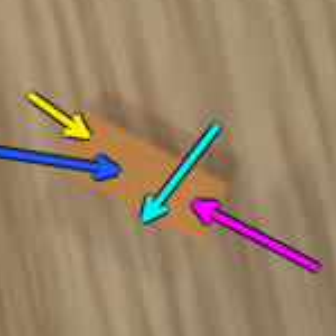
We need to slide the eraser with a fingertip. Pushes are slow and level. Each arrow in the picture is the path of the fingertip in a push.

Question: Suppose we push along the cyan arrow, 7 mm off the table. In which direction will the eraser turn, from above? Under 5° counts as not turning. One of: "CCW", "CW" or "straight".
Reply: CW
